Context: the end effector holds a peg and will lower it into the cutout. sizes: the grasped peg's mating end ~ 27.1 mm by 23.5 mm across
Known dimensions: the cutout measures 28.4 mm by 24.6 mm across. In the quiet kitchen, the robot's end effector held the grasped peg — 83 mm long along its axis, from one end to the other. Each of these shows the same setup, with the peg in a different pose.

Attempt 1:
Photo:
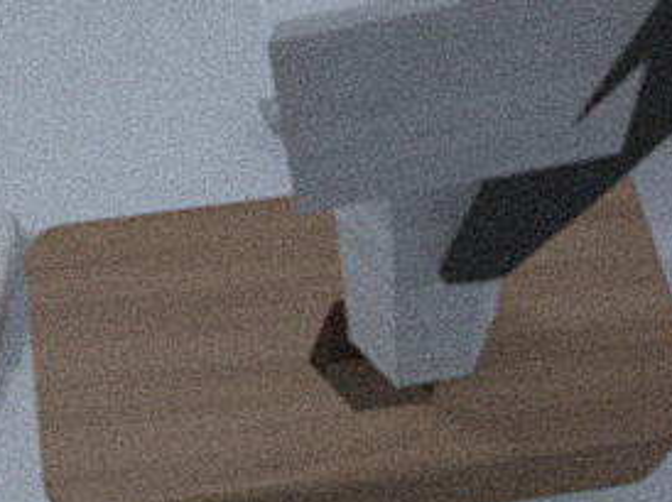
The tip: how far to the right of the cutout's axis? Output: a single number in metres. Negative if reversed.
0.0068
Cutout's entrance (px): (380, 350)

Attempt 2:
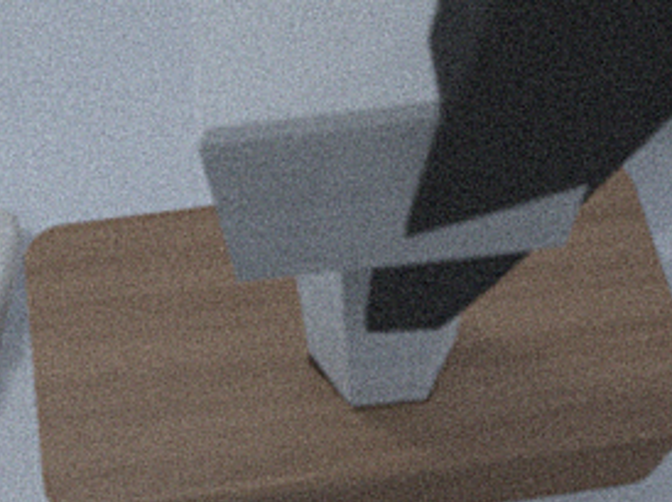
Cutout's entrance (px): (380, 350)

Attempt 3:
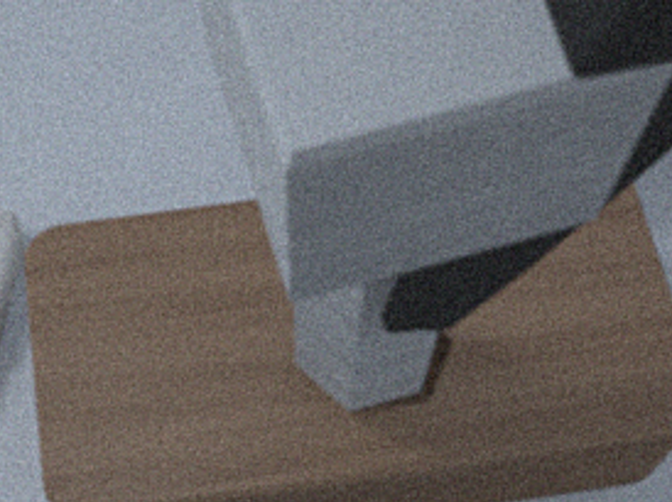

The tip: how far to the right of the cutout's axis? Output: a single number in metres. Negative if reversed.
-0.0029
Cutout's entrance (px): (380, 350)

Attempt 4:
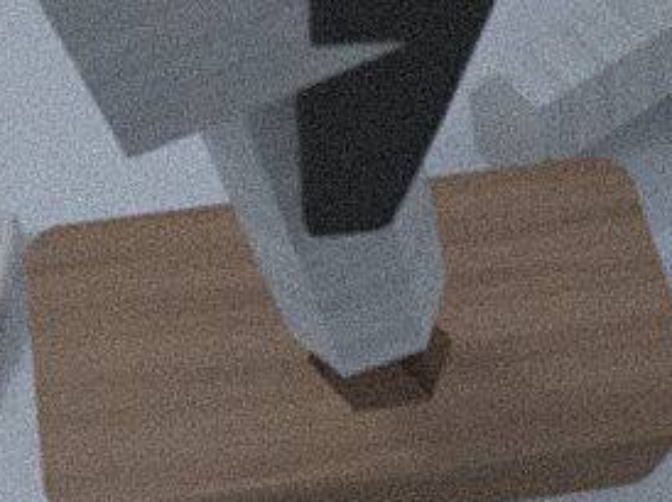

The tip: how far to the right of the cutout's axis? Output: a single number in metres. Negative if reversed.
-0.0031
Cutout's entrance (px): (380, 350)

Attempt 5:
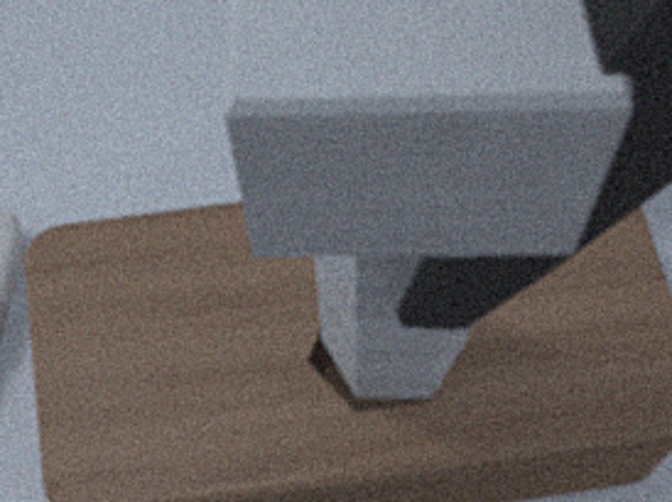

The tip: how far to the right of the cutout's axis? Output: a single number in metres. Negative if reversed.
0.0022
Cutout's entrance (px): (380, 350)
